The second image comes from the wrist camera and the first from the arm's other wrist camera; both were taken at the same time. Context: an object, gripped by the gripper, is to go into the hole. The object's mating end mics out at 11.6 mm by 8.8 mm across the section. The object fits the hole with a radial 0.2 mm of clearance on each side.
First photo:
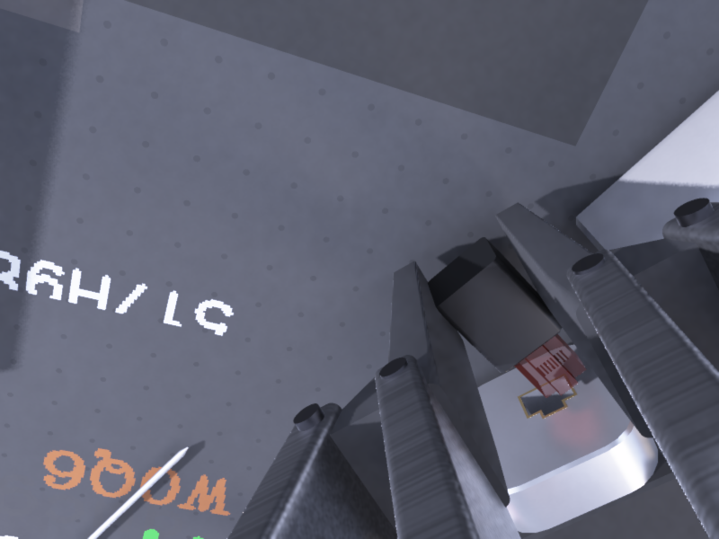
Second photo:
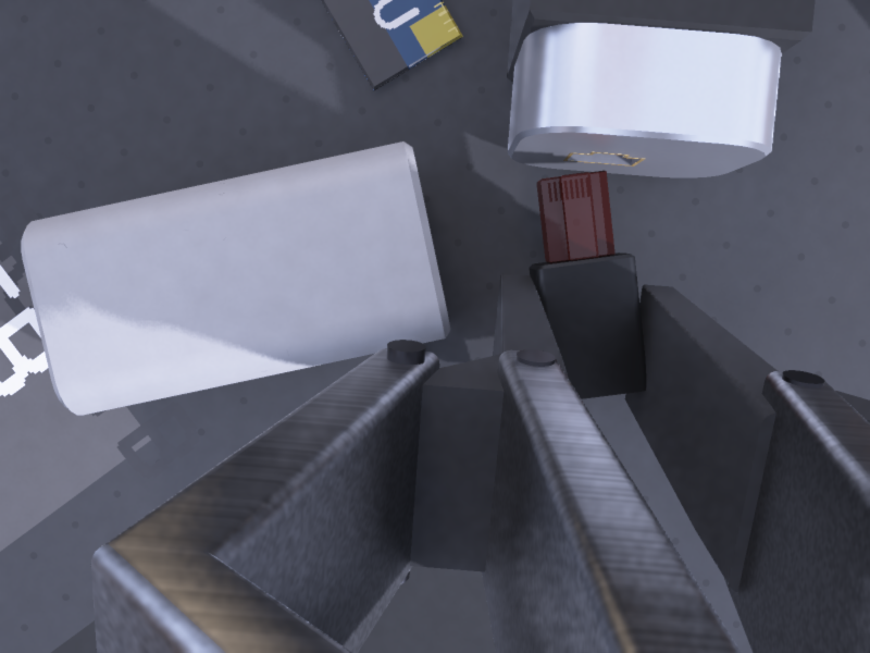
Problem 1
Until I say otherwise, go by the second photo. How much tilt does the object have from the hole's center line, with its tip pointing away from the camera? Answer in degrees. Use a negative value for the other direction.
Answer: -6
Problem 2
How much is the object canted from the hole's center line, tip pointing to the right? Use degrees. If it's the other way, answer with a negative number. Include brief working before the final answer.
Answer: Tip at (570, 175)
30 mm back along its center line: (588, 340)
If it were straight, that would be at (556, 342)
The difference has a component of 32.3 px to the right
At about 5.55 px/mm, that's 32.3 / 5.55 = 5.8 mm
Its rear end leans asin(5.8 / 30) = 11° that way, so its tip points to the left
Answer: -11
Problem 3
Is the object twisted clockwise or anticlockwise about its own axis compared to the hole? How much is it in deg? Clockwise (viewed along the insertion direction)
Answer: 1 deg anticlockwise
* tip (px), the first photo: (562, 376)
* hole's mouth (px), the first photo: (546, 395)
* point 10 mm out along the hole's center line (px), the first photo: (530, 368)
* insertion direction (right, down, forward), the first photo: [0.51, 0.73, 0.45]
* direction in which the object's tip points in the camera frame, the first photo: [0.68, 0.64, 0.35]
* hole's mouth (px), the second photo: (603, 159)
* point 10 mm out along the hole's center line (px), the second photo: (598, 215)
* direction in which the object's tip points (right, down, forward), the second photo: [-0.13, -0.98, -0.11]
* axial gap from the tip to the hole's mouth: 3.4 mm
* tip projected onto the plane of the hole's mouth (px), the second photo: (572, 157)
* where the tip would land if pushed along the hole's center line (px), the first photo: (567, 385)
